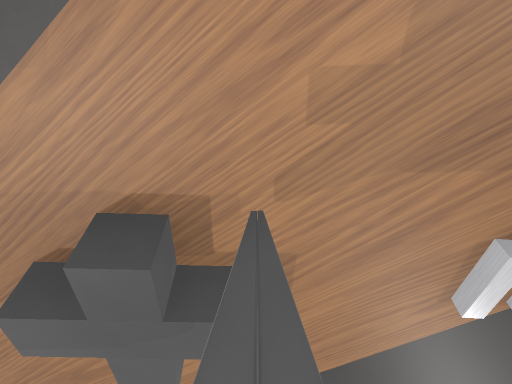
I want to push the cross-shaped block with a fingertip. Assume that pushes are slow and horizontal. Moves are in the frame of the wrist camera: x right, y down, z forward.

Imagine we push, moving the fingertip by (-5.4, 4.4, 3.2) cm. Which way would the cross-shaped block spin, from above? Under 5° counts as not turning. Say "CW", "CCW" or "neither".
neither

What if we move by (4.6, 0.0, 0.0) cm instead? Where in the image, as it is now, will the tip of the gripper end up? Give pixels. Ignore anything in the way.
(385, 220)

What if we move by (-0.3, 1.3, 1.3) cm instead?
(249, 250)

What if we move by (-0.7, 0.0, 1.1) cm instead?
(239, 218)

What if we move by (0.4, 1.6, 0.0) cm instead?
(269, 265)
